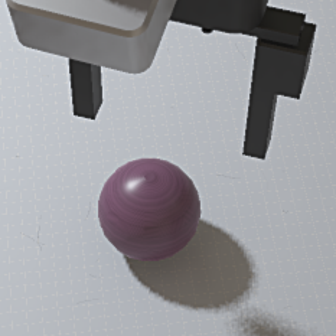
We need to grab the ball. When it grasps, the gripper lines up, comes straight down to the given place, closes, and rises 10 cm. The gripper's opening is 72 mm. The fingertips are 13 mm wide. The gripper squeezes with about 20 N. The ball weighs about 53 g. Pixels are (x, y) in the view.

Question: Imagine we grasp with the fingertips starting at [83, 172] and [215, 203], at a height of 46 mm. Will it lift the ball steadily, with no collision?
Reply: No
